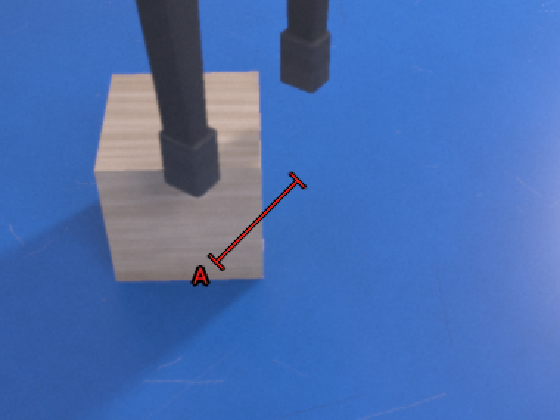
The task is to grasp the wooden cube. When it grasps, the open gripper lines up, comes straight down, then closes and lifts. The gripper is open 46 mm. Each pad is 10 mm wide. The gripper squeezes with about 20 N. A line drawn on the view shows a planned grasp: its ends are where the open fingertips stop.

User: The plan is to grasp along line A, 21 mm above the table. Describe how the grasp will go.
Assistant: It slips out as the fingers close.
